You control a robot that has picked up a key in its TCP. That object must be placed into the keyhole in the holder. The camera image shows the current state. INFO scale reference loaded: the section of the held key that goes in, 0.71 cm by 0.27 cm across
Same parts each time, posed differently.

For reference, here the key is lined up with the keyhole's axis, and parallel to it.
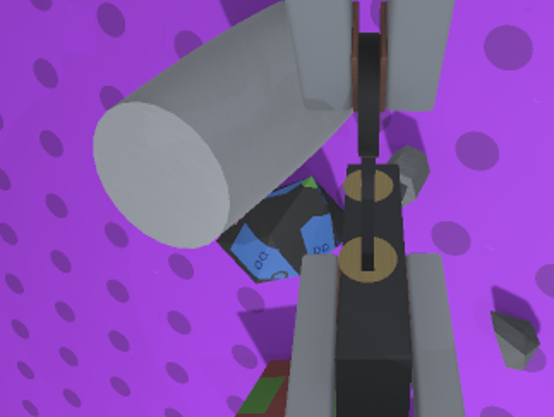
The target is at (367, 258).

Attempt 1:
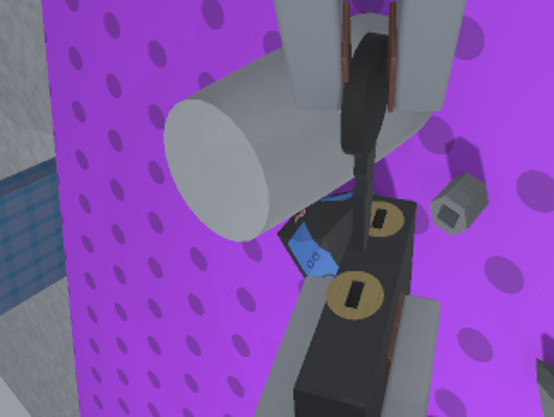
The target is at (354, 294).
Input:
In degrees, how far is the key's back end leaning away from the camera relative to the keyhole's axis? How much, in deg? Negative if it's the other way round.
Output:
-0.6

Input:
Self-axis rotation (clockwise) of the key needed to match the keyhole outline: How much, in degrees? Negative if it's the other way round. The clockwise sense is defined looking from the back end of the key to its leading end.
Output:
-2.0
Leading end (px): (359, 247)

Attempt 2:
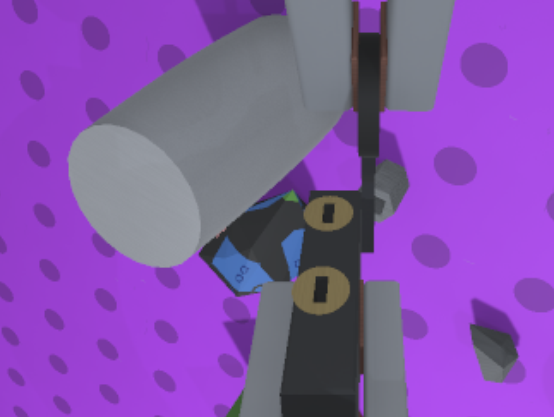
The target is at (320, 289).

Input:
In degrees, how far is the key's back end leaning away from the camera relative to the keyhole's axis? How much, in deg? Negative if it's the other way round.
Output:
0.0

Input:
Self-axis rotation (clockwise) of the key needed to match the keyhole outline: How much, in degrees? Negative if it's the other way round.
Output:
0.0
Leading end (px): (367, 249)

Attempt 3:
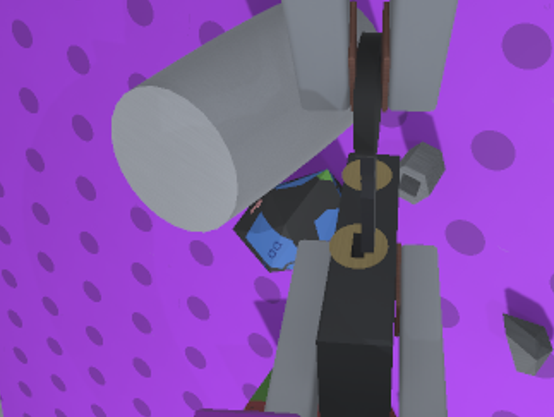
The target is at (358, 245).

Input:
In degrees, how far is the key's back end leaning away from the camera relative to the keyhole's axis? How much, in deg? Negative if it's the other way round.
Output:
0.0

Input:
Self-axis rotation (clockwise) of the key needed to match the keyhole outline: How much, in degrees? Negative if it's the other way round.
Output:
-0.7
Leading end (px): (367, 249)

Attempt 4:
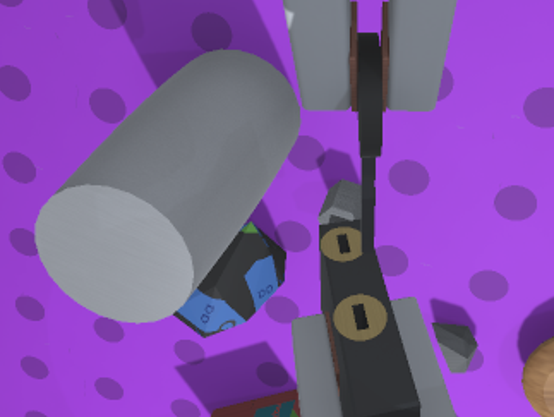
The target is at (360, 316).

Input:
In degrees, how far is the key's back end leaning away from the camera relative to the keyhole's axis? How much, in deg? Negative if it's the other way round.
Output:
-0.8

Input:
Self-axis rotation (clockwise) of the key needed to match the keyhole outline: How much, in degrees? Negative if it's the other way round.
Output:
-9.3
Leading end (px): (367, 249)

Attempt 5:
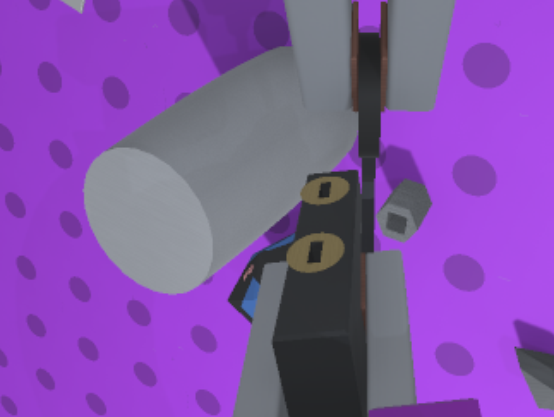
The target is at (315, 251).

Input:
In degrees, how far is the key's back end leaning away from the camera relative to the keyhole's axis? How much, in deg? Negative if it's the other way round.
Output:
-8.4

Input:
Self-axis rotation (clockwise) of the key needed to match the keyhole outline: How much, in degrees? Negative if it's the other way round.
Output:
0.9
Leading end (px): (367, 249)

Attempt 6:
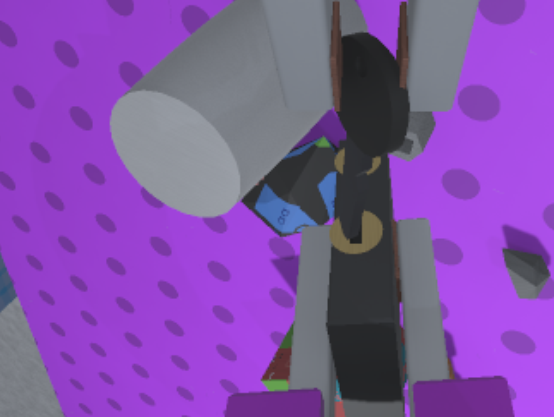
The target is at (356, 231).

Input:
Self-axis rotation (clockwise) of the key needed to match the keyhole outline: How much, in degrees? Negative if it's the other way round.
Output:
31.1
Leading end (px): (350, 234)

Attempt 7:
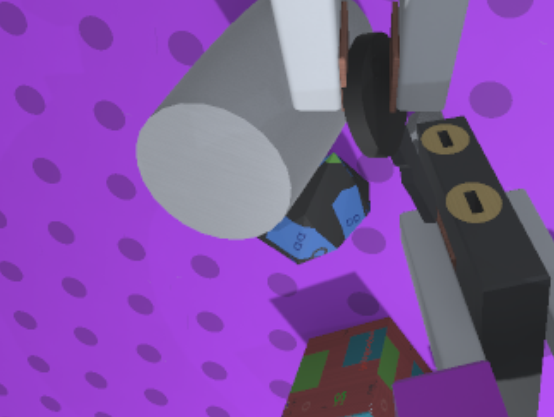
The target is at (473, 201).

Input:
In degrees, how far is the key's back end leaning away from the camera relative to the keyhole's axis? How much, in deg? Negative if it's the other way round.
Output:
-8.4

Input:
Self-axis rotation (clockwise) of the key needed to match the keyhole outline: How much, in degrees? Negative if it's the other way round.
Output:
-24.9
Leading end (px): (431, 218)
